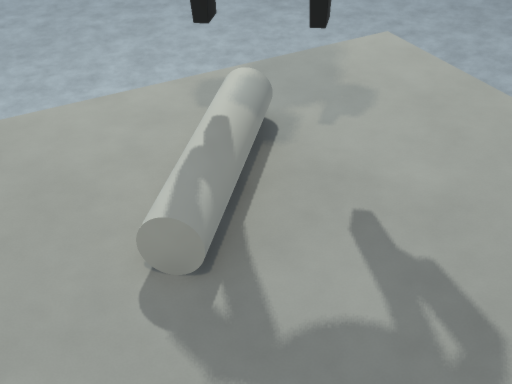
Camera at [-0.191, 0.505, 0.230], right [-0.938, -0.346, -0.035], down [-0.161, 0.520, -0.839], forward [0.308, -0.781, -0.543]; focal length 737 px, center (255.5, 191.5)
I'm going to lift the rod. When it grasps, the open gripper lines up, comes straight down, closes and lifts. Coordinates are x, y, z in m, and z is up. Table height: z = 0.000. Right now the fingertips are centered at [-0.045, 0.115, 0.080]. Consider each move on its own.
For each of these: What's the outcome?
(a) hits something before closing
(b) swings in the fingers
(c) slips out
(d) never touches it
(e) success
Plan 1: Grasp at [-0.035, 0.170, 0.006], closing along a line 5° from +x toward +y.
e
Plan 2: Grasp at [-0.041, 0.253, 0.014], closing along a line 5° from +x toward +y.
e
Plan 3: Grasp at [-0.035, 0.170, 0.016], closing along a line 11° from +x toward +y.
e
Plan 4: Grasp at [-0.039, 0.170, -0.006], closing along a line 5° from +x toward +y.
a
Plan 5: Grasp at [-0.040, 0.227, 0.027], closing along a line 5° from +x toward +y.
c
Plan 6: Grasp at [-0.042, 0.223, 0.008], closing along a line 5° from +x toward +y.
e
